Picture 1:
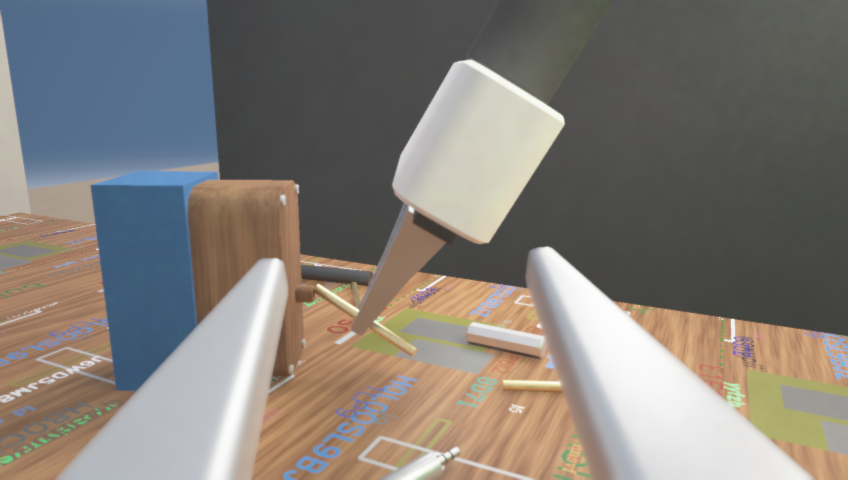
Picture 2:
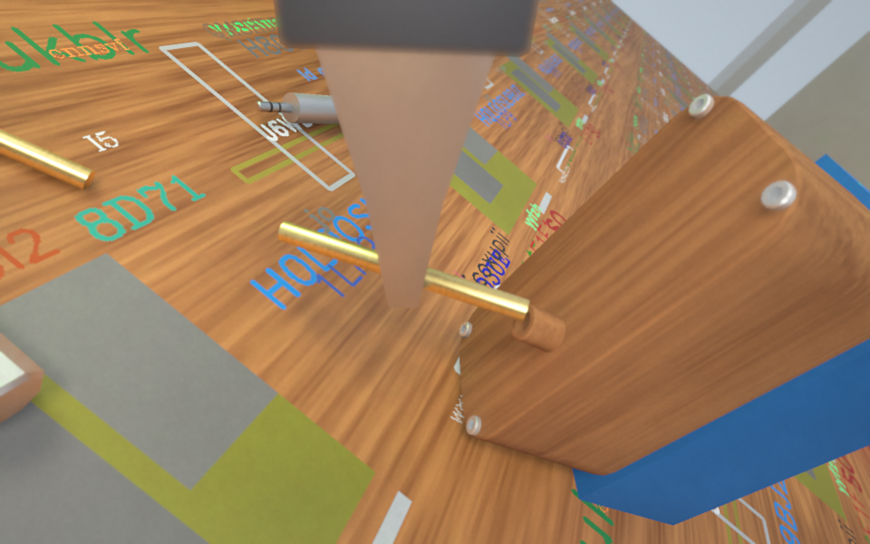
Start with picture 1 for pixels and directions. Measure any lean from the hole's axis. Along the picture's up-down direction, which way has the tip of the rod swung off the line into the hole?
Upward
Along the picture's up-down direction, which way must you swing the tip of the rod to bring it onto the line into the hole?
Downward
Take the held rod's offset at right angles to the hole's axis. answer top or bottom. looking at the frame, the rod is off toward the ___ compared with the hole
top
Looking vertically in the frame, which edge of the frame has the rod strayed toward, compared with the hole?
The top edge
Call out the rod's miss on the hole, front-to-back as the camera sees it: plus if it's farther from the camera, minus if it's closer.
-1.2 mm
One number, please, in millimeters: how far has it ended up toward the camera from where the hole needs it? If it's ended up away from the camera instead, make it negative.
+1.2 mm
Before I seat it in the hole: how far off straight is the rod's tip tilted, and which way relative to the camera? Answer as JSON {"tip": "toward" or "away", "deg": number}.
{"tip": "away", "deg": 14}
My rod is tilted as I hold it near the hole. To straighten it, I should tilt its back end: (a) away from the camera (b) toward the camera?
a
